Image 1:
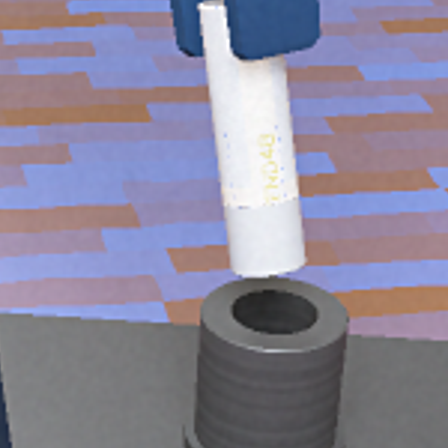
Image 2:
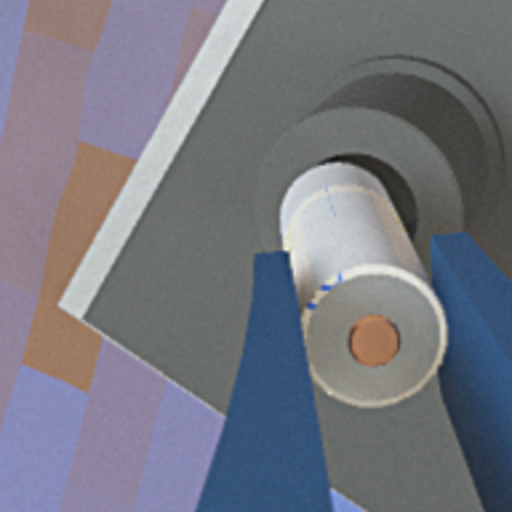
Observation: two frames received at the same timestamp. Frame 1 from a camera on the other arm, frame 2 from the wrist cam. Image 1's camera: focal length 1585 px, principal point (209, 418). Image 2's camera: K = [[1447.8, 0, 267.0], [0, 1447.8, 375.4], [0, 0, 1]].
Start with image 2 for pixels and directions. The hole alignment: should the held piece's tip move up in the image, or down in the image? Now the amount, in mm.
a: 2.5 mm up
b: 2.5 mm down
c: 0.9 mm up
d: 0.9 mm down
b
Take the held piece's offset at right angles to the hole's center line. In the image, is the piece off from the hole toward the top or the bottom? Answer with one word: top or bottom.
top
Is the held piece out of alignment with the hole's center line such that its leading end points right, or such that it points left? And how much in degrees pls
17° left
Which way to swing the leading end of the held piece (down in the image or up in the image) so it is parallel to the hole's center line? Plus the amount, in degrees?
2° up
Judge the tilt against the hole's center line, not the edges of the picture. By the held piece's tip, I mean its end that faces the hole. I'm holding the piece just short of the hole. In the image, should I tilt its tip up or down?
Up
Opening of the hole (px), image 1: (274, 311)
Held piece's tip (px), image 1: (268, 267)
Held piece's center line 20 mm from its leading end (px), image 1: (256, 163)
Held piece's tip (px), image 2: (336, 217)
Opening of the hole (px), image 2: (355, 215)
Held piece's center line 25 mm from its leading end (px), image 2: (352, 269)
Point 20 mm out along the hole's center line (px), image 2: (321, 257)
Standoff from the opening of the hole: 10.5 mm
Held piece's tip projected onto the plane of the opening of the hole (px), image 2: (353, 197)
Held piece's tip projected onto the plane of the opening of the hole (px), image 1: (264, 315)
